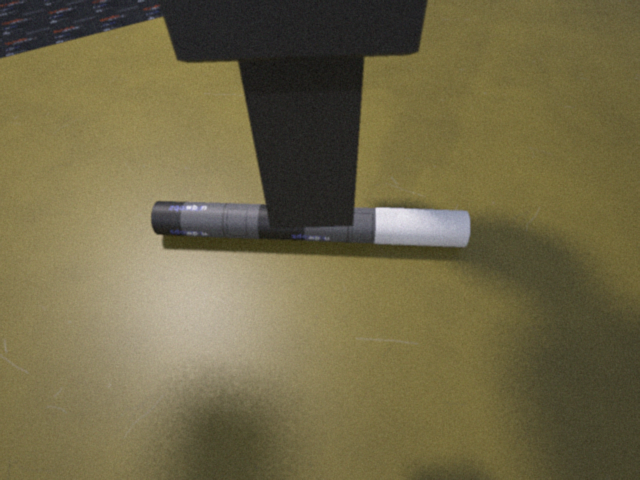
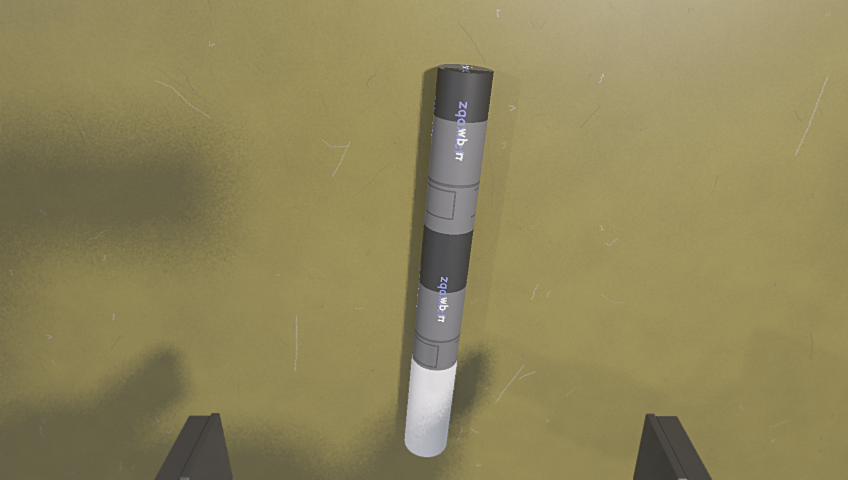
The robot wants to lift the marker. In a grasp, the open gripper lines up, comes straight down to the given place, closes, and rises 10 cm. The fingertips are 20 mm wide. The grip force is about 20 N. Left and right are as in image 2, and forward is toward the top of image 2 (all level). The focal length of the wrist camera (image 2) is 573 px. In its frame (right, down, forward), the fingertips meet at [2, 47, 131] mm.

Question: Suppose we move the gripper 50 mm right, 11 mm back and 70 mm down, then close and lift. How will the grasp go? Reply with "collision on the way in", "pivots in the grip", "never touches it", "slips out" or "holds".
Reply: collision on the way in

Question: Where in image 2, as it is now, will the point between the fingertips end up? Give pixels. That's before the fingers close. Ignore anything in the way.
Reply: [576, 320]
